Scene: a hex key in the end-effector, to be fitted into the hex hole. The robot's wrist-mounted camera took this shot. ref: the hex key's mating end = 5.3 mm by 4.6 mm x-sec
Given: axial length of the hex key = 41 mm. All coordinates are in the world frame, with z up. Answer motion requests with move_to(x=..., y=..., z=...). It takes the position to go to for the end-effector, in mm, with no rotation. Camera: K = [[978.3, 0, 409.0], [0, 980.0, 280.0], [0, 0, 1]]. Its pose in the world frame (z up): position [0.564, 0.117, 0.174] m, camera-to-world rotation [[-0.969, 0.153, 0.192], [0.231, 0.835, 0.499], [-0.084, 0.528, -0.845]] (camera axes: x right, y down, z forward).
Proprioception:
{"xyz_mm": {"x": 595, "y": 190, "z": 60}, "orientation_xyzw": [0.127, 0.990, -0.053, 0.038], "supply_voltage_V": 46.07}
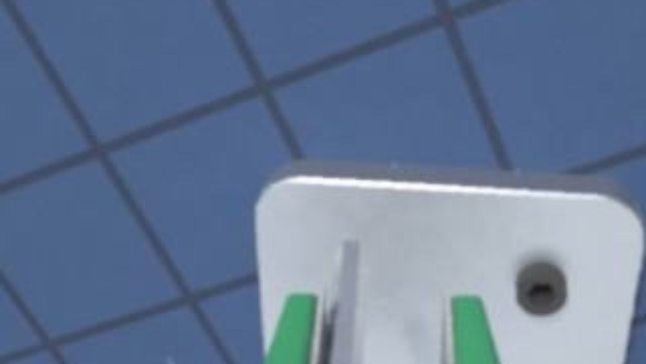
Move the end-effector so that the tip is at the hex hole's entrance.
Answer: move_to(x=569, y=221, z=33)
